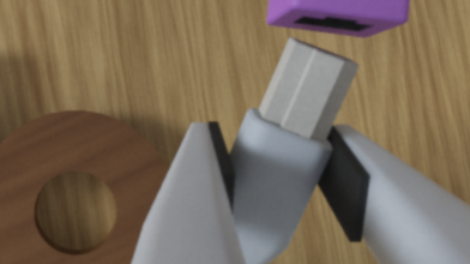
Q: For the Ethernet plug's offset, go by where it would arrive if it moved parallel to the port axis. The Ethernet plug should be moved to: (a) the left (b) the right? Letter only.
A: b
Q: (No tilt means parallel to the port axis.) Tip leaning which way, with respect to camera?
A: Toward the camera.
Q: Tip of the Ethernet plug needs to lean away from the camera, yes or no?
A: Yes
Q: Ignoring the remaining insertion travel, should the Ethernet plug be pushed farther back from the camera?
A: No.
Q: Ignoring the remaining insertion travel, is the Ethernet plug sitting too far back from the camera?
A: Yes.
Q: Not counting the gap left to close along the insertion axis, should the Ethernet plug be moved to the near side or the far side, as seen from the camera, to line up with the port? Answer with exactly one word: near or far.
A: near
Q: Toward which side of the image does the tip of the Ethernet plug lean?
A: Right
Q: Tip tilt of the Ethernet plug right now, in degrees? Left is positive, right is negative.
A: -17°
